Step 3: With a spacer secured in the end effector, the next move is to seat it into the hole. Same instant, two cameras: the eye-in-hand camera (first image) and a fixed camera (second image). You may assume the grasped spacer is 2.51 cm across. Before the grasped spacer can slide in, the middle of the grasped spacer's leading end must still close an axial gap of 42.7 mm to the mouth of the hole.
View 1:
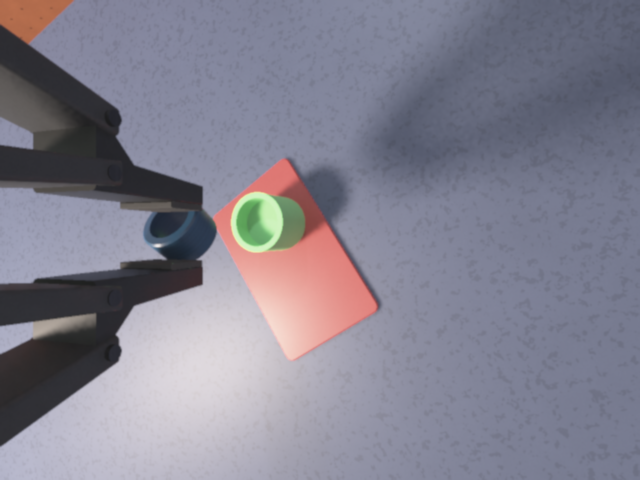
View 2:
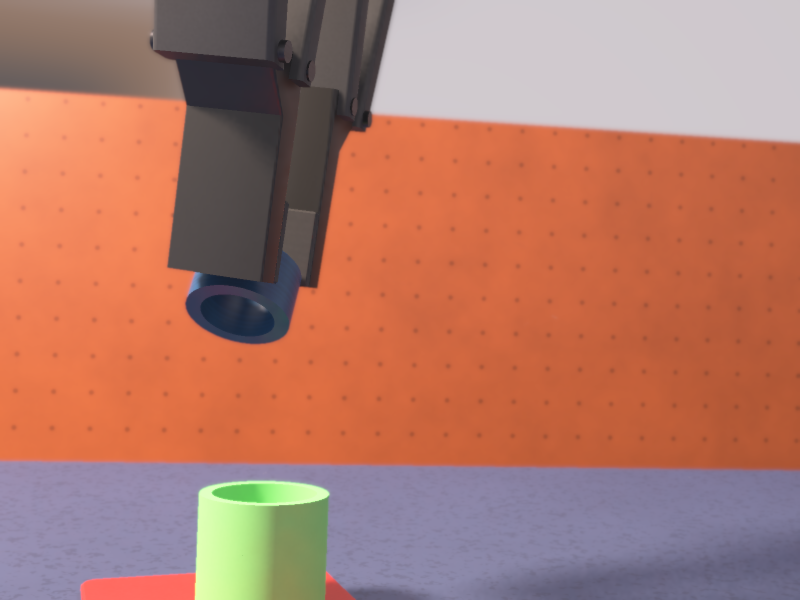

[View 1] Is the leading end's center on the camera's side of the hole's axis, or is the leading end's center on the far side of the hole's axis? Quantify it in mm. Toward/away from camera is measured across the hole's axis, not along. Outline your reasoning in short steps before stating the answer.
View 1: leading end at (191, 239), hole at (256, 222)
View 2: leading end at (237, 316), hole at (264, 492)
Let g be the gap along the axis, d the offset away from view 1's camera, and s the offset downward in view 1
s ≈ 8.7 mm
In view 1 it looks 26.9 mm out along the axis: 0.54 g + 0.84 d - 0.03 s = 26.9
In view 2 it looks 40.9 mm out along the axis: 0.98 g + 0.07 d - 0.17 s = 40.9
Solving: g = 42.9 mm, d = 4.8 mm
Final answer: far side, 4.8 mm
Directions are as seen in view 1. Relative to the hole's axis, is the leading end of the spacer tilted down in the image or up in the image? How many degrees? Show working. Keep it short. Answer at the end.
Leading end at (191, 239)
10 mm back along its center line: (176, 225)
If it were straight, that would be at (173, 239)
The difference has a component of 13.6 px up in the image
At about 2.48 px/mm, that's 13.6 / 2.48 = 5.5 mm
Its rear end leans asin(5.5 / 10) = 33° that way, so its leading end points down in the image
Final answer: down, 33 degrees
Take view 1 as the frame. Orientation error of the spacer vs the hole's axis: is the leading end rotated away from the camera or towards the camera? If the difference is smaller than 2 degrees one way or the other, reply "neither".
neither
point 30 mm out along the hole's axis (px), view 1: (220, 220)
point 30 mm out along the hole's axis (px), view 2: (269, 369)
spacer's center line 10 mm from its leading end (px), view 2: (247, 281)
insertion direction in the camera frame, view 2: [-0.03, 1.00, -0.02]
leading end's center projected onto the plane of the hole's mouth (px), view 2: (230, 497)
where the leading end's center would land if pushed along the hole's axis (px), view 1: (247, 238)
